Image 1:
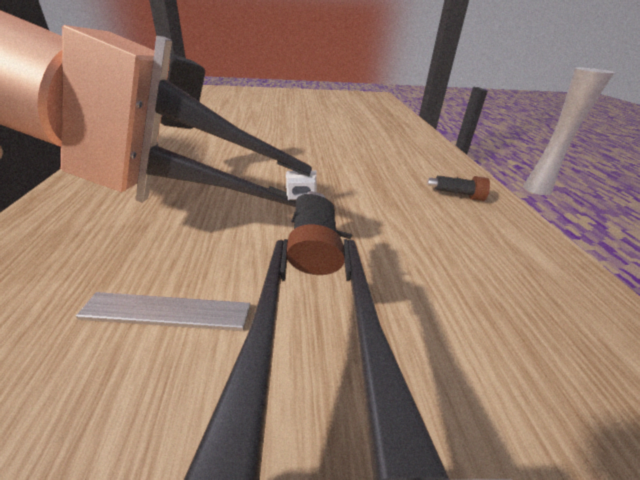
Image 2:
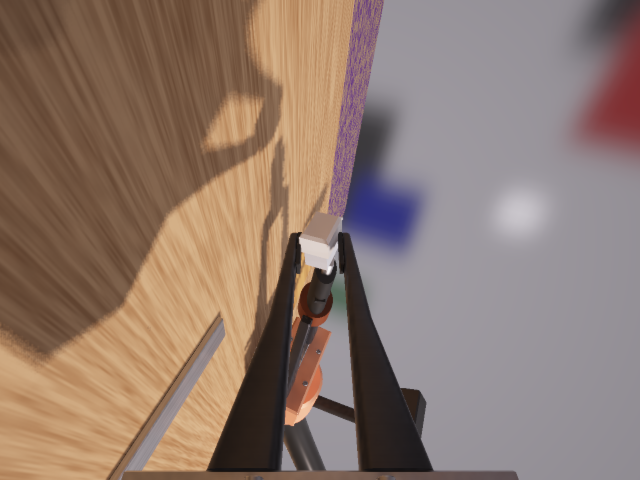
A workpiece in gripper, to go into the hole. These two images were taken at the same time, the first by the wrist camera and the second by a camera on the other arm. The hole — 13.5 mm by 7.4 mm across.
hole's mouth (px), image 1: (301, 191)
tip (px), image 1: (315, 196)
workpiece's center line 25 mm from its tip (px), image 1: (315, 218)
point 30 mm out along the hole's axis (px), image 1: (300, 207)
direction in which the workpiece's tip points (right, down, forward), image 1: [-0.01, -0.64, 0.77]
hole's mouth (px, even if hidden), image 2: (322, 255)
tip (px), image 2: (328, 258)
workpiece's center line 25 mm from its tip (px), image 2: (321, 281)
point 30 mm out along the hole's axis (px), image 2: (323, 287)
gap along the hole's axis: 12 mm
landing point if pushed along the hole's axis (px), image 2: (328, 244)
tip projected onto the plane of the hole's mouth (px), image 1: (315, 190)
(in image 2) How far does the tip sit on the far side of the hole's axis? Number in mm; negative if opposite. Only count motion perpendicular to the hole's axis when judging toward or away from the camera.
9
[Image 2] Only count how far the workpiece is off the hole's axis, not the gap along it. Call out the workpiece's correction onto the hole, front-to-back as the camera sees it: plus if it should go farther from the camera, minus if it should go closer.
-9 mm
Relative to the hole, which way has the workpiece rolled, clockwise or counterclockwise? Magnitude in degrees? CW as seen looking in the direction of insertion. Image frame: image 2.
19° clockwise
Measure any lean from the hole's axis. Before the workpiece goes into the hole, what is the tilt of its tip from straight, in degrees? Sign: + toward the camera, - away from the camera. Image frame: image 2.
+3°
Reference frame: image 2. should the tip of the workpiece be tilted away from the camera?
yes
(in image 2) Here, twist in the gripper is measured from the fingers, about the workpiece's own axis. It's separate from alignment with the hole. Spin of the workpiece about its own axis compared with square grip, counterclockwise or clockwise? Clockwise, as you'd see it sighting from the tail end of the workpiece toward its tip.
clockwise
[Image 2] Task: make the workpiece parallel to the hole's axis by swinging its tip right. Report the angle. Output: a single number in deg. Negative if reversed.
-11
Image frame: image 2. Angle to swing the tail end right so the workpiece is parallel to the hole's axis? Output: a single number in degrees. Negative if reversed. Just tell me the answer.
11
